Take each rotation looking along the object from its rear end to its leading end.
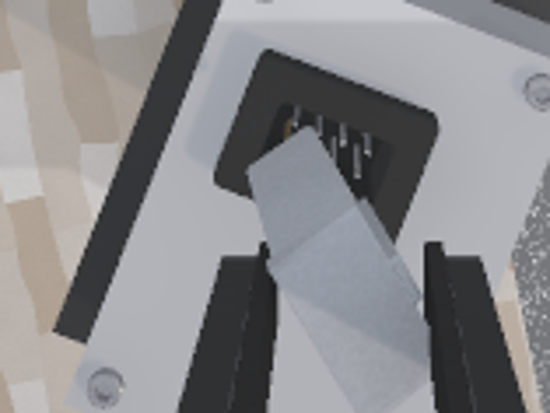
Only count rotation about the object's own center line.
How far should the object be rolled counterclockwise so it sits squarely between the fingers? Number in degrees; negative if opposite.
-31
